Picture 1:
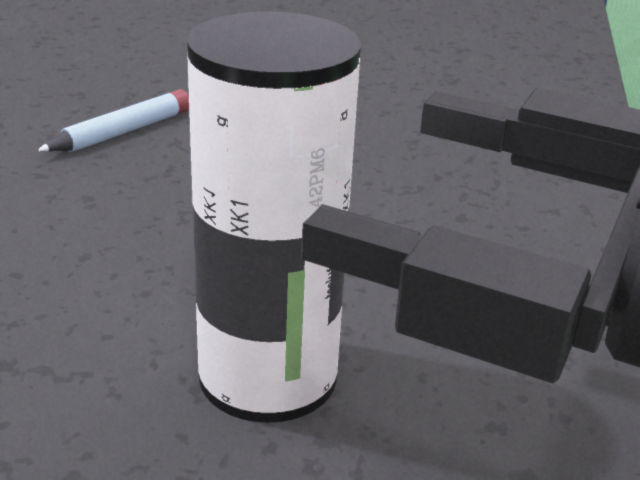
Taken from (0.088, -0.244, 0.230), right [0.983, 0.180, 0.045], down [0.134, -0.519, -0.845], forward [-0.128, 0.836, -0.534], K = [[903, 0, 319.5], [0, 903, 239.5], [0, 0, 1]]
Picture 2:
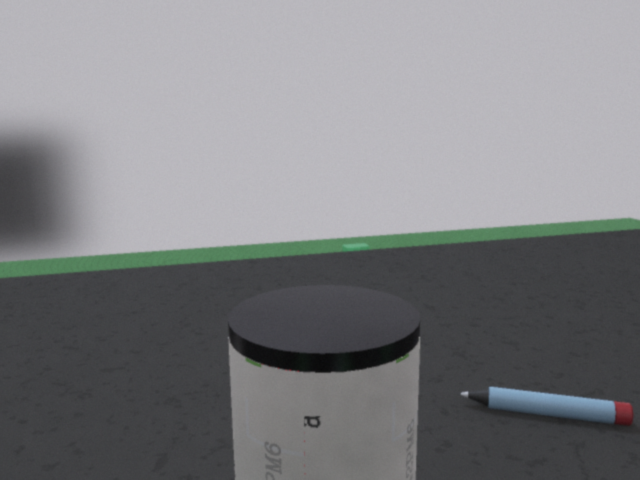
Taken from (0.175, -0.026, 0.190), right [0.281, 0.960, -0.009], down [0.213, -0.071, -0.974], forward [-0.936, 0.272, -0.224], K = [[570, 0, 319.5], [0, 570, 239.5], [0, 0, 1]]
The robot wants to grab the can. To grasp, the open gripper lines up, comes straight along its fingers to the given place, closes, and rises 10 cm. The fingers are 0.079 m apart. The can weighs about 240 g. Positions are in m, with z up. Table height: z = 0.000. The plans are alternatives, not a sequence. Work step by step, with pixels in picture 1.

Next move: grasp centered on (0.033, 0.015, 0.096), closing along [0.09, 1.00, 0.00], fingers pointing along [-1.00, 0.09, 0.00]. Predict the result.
Open fingertips: (235, 210) and (310, 106)
Their height above the table: 0.096 m
Way in: clear.
The fingers overlap it by 0.025 m from their tips.
Width at the pads: 0.052 m
Once gripped, the pads press on it about 5° from head-on.
Weight: about 240 g
Center of mass: (270, 226)
The pads can hold that.
Answer: It's held firmly, and lifts cleanly.

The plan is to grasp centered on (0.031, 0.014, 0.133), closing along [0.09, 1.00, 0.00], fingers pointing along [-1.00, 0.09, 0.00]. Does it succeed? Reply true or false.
Open fingertips: (228, 94) and (309, 8)
Their height above the table: 0.133 m
Way in: clear.
The fingers overlap it by 0.026 m from their tips.
Width at the pads: 0.052 m
Once gripped, the pads press on it head-on.
Weight: about 240 g
Center of mass: (270, 226)
The pads can hold that.
Answer: true
